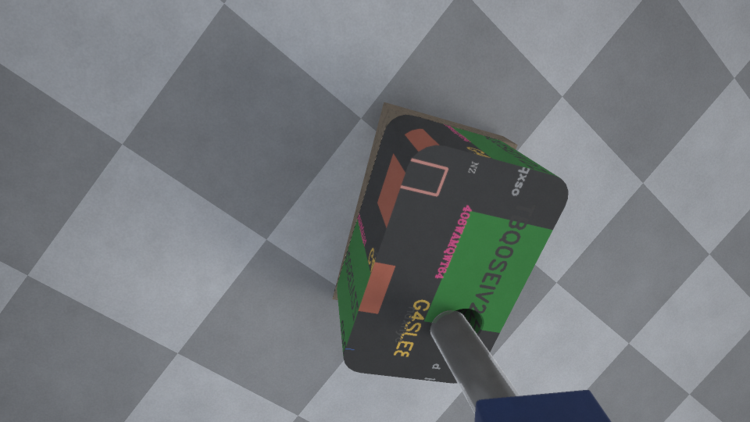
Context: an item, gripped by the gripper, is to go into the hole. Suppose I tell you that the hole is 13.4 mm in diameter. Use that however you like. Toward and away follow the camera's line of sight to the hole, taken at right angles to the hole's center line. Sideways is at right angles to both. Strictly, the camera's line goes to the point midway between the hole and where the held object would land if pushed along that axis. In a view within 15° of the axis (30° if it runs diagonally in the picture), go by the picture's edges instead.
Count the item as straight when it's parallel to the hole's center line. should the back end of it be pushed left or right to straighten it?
left

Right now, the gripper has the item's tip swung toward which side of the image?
Left

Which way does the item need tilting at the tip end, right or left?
Right

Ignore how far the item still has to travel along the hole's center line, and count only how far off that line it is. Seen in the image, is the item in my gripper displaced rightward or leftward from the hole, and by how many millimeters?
Leftward, 4 mm

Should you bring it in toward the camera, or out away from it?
Out away from it

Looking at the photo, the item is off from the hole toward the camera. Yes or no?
Yes

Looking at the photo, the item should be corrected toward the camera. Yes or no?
No
